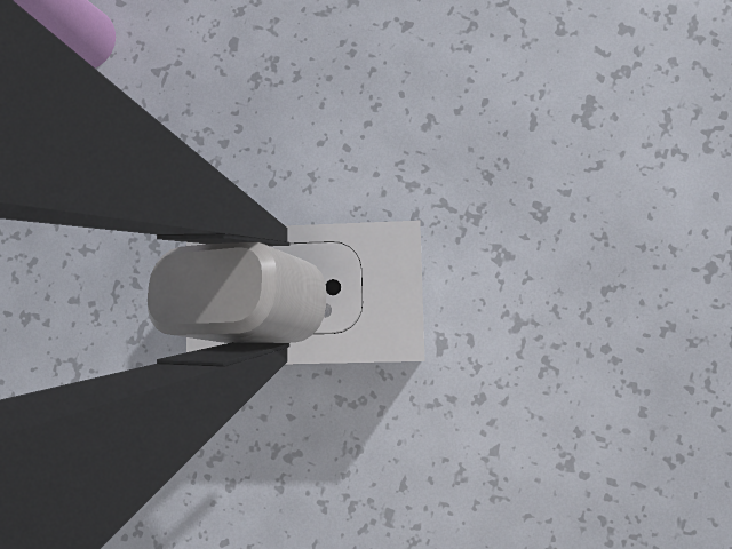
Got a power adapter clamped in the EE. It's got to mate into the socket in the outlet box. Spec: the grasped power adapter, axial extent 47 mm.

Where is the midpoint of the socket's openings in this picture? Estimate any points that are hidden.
[305, 288]

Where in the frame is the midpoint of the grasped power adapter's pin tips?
[300, 312]

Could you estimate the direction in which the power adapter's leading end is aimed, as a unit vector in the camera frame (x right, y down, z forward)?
[0.43, 0.19, 0.88]

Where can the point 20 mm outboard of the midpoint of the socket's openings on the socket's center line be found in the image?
[292, 283]

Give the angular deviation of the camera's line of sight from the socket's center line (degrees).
11.5

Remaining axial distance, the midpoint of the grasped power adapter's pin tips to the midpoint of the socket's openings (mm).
Hard to tell when looking along the axis: roughly 3 to 26 mm. A look from the side would help.

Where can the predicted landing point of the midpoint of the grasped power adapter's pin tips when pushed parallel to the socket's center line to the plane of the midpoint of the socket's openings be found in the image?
[307, 313]

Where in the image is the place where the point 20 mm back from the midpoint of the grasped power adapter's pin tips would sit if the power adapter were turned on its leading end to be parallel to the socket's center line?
[286, 309]

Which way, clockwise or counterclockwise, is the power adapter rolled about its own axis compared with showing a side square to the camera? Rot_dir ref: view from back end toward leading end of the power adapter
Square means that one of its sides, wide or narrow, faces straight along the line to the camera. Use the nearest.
Counterclockwise

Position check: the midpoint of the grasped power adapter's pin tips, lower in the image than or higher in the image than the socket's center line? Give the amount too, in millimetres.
8.4 mm lower

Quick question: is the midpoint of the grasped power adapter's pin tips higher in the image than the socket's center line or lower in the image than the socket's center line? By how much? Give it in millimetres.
8.4 mm lower

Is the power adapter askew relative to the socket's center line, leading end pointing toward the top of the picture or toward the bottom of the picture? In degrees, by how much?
6.2° down

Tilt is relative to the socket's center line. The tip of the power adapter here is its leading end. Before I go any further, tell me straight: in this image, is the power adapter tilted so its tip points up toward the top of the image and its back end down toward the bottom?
No

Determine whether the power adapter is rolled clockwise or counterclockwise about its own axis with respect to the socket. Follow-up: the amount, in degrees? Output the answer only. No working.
1.2° clockwise

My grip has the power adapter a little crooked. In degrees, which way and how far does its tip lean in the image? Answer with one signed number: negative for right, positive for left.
-20.1°

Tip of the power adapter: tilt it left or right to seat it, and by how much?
Left by 20.1°

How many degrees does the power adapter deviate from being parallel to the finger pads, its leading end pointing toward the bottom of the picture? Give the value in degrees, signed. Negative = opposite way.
10.8
